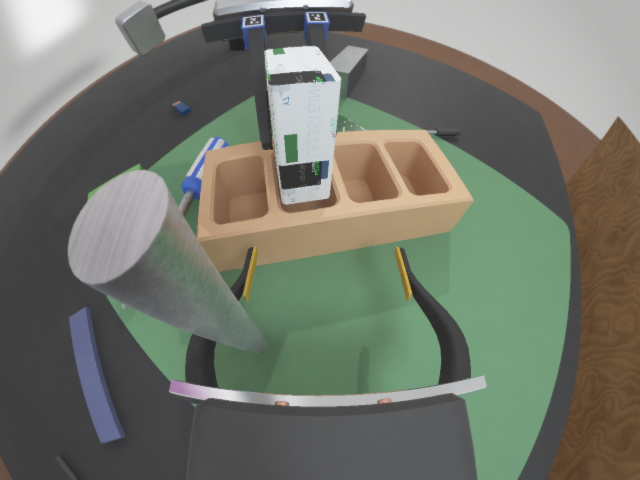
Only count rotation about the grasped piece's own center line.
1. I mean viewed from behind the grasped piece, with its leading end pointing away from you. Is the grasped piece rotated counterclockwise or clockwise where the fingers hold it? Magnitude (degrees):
Counterclockwise, 2°
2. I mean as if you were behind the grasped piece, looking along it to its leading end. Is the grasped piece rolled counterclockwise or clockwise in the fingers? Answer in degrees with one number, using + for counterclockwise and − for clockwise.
2
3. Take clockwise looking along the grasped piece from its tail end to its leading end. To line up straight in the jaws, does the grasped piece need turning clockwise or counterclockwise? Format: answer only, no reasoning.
Clockwise
